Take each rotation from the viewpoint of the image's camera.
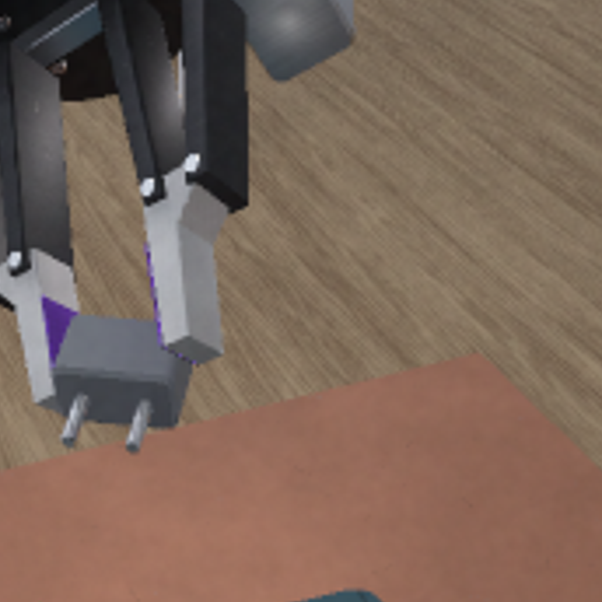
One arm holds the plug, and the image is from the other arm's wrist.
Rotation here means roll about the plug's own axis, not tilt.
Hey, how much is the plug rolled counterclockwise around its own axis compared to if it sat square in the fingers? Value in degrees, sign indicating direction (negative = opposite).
-30

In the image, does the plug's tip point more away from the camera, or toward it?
toward

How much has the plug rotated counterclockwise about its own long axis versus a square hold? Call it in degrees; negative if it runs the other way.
-30
